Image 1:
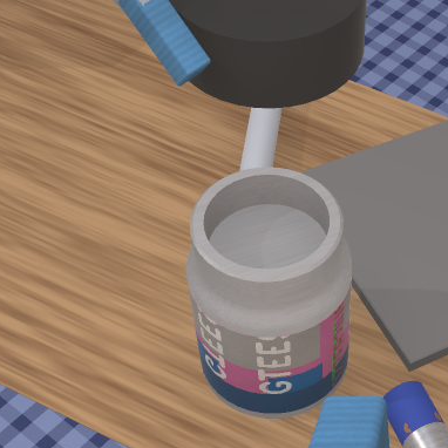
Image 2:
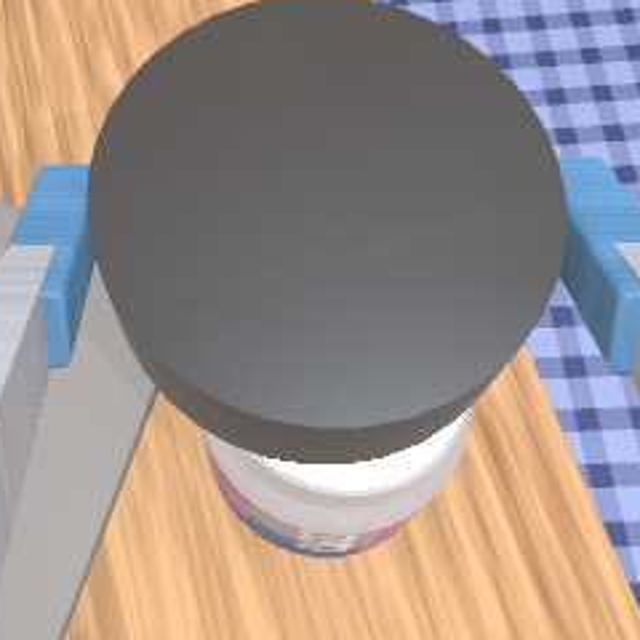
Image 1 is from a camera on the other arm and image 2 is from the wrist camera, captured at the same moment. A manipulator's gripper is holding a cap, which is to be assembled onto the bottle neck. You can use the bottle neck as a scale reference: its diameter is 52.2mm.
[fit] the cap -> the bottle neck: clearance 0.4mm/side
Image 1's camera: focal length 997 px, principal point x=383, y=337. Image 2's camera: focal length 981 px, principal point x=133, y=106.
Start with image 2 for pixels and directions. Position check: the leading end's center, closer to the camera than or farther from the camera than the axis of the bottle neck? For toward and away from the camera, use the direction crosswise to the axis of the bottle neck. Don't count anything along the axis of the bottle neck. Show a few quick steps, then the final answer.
Image 2: leading end at x=309, y=255, bottle neck at x=338, y=355
Image 1: leading end at x=269, y=43, bottle neck at x=266, y=220
Let g be the gap along the axis, d the offset away from image 2's camera, and s the offset to the right in image 2
s ≈ -7.6 mm
In image 2 it looks 11.8 mm out along the axis: 0.28 g + 0.96 d + 0.07 s = 11.8
In image 1 it looks 51.0 mm out along the axis: 0.67 g - 0.65 d - 0.36 s = 51.0
Solving: g = 65.9 mm, d = -6.4 mm
Answer: closer
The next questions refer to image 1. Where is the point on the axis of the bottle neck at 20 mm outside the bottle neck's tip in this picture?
x=264, y=178
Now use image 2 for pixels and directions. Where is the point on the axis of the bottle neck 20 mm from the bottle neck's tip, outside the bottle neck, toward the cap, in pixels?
x=346, y=325
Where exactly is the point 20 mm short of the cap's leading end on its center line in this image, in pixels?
x=317, y=195
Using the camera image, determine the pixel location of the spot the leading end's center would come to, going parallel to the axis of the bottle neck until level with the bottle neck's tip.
x=294, y=376
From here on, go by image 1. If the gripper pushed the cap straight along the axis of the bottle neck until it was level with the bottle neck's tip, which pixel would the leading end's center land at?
x=276, y=199
